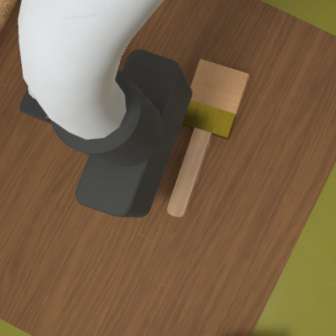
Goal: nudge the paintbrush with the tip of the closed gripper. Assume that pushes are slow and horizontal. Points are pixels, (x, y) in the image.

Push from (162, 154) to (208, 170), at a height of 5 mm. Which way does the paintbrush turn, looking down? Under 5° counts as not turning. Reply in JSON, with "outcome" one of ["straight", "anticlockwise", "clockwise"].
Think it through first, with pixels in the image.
In the image, it goes mostly right.
The center of mass is at (205, 125).
The push's line passes below the center of mass.
Pushing right, below the center of mass, turns it counterclockwise.
Answer: {"outcome": "anticlockwise"}
